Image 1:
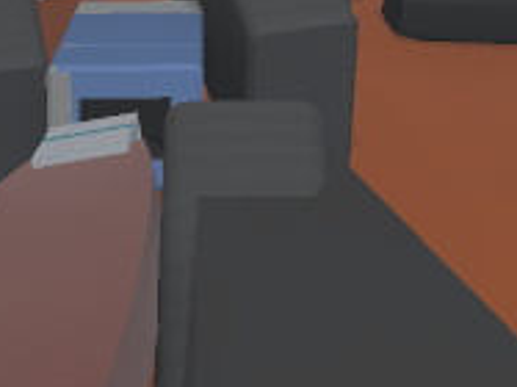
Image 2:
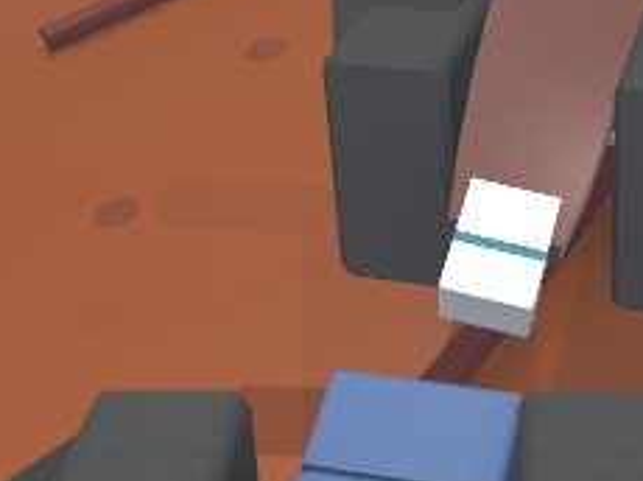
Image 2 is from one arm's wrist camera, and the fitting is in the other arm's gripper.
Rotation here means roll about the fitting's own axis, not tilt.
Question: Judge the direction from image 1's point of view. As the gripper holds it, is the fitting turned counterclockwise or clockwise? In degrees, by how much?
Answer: counterclockwise, 10°
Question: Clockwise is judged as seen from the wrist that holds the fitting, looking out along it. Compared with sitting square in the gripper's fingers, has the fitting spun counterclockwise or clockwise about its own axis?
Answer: counterclockwise
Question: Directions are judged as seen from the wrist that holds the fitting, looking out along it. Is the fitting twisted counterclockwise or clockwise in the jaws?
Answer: counterclockwise
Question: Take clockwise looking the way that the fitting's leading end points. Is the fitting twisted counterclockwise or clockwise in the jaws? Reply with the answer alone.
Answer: counterclockwise
